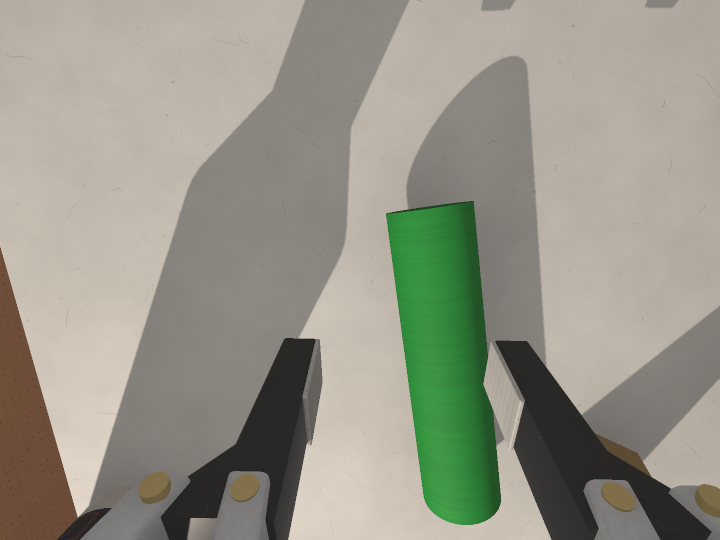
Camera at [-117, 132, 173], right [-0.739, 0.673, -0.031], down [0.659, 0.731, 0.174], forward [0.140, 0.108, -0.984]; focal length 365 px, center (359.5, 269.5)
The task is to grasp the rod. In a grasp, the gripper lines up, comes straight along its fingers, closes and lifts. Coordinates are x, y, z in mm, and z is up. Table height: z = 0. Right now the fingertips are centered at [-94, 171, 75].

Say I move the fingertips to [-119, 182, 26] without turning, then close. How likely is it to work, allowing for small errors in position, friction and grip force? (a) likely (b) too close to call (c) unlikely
b

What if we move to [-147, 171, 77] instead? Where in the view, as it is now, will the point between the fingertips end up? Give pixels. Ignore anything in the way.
[558, 238]

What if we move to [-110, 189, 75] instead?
[486, 373]

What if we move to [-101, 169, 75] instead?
[419, 343]

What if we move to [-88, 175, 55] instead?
[393, 358]
